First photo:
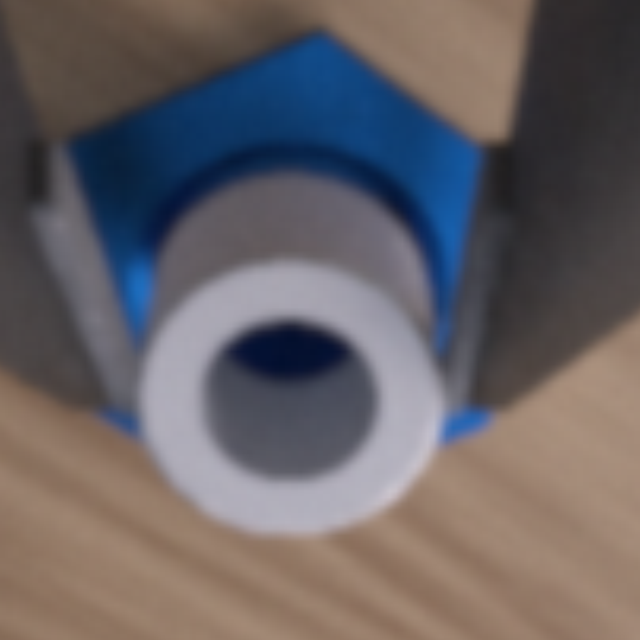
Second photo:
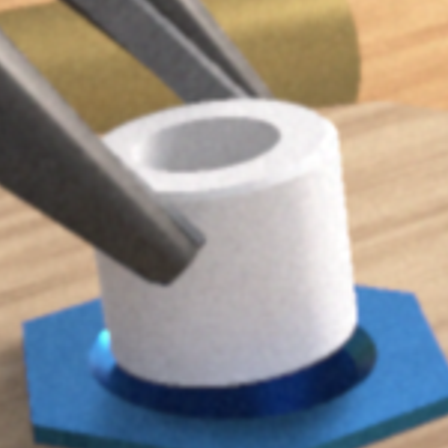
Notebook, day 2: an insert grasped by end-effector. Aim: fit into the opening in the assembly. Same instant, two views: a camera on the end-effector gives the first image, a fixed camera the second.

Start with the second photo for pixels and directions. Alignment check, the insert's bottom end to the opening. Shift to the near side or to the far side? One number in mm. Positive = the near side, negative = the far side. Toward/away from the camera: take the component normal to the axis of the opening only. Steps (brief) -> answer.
The second photo: leading end at (231, 328), opening at (232, 354)
The first photo: leading end at (289, 309), opening at (289, 294)
Let g be the gap along the axis, d the offset away from the second photo's camera, and s the offset to the right in the second photo
s ≈ 0.0 mm
In the second photo it looks 2.4 mm out along the axis: 0.91 g + 0.42 d = 2.4
In the first photo it looks -0.1 mm across the axis (right is positive): 0.98 d + 0.21 s = -0.1
Solving: g = 2.7 mm, d = -0.1 mm
Final answer: -0.1
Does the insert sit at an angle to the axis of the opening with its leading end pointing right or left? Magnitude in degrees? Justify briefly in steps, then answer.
Leading end at (231, 328)
10 mm back along its center line: (218, 228)
If it were straight, that would be at (229, 226)
The difference has a component of 10.9 px left
At about 11.17 px/mm, that's 10.9 / 11.17 = 1.0 mm
Its back end leans asin(1.0 / 10) = 6° that way, so its leading end points right
Final answer: 6 deg right
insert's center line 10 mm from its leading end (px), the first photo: (289, 358)
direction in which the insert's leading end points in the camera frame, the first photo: [-0.02, -0.50, 0.87]
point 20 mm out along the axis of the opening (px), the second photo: (227, 150)
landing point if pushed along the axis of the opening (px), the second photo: (232, 355)
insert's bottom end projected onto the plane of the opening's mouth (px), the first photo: (288, 294)
